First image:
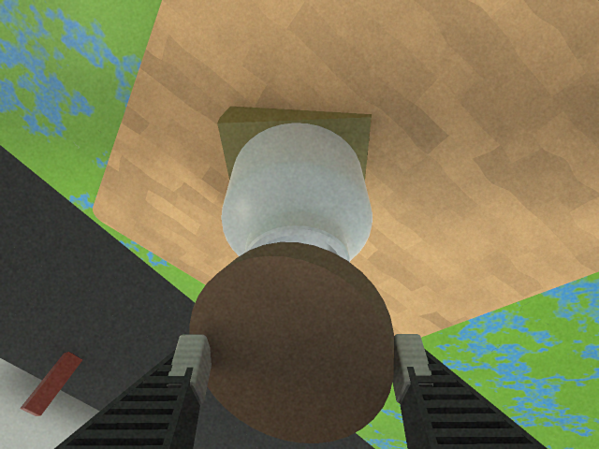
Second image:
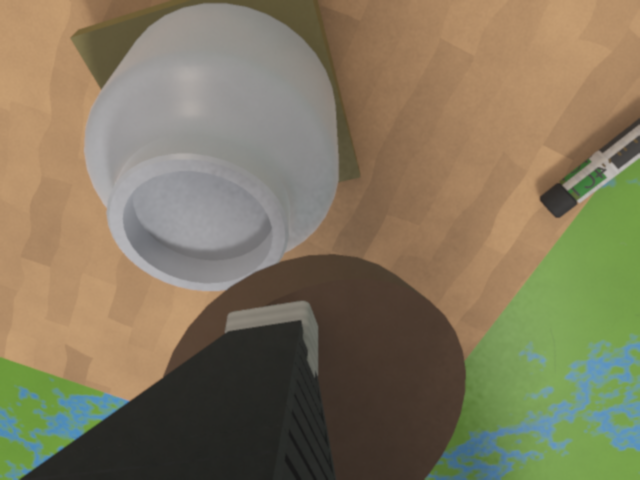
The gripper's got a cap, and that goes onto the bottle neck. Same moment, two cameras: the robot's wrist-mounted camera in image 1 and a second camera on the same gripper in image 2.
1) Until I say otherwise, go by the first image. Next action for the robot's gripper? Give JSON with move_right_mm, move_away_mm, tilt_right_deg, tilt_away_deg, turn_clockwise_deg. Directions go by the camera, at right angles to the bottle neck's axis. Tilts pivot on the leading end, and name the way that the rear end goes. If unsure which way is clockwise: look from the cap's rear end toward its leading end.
{"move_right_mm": 0.0, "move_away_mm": 34.0, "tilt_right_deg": 15, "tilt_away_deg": 26, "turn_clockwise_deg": 0}
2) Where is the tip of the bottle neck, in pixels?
(296, 266)
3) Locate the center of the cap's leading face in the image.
(296, 331)
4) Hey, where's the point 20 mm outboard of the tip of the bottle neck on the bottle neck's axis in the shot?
(296, 299)
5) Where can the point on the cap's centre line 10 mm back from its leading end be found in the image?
(286, 351)
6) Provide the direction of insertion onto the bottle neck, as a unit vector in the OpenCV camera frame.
[0.00, -0.67, 0.75]
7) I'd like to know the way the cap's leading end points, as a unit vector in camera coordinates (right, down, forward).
[0.25, -0.26, 0.93]
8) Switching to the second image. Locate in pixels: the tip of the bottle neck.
(198, 232)
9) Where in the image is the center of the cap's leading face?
(308, 388)
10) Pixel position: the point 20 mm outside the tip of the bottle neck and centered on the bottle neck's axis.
(185, 281)
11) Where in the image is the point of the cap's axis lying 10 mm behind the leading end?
(326, 419)
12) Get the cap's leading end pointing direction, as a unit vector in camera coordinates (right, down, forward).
[-0.36, -0.32, 0.88]
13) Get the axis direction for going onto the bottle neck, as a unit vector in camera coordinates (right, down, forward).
[-0.01, -0.67, 0.75]
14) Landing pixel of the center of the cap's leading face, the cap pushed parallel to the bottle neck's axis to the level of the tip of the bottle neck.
(310, 213)
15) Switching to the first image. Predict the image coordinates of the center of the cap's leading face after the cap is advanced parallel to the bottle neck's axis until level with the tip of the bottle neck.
(297, 214)
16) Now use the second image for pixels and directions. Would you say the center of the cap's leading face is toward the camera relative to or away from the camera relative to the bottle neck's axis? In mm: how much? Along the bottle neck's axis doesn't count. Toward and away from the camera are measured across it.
13.6 mm toward
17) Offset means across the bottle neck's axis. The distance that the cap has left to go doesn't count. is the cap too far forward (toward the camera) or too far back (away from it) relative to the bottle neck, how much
too far forward, 13.6 mm
